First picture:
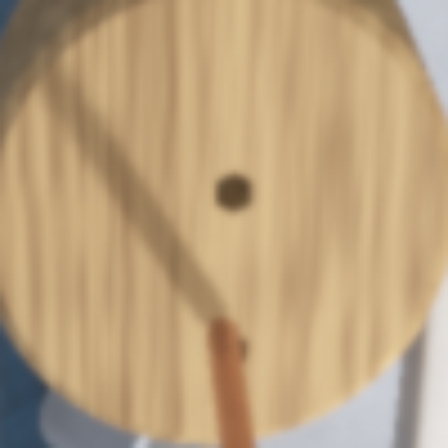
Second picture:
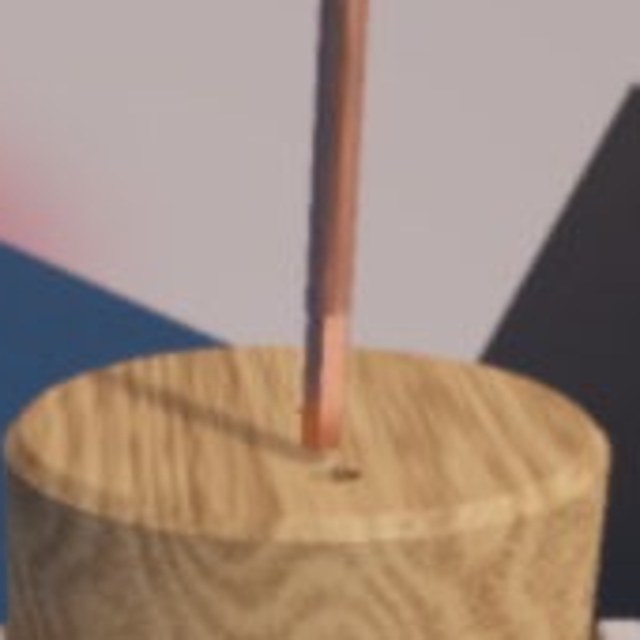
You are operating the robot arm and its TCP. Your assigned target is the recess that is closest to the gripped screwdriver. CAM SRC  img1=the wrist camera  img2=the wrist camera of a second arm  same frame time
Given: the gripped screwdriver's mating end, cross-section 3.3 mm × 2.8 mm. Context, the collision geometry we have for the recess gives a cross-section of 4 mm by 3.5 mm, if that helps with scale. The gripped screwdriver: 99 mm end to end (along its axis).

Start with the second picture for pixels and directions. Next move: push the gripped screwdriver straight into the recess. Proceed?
Not yet. Turn the gripped screwdriver 12 degrees anticlockwise, as seen from its back end. Move the gripped screwdriver 1.1 mm to the right and 2.5 mm nearer to the camera. Then push it straight in.

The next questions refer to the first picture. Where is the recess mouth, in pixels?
[228, 350]

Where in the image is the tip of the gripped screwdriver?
[221, 330]

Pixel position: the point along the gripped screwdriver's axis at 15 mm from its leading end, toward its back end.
[230, 392]

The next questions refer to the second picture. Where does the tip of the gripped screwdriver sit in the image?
[321, 445]

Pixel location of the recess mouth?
[334, 473]

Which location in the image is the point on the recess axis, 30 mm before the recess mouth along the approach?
[356, 37]

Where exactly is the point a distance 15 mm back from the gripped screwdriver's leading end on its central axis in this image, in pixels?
[331, 239]

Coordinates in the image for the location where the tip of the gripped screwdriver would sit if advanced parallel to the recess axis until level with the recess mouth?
[320, 462]

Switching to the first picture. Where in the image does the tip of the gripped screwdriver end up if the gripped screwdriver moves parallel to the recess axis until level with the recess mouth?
[220, 325]
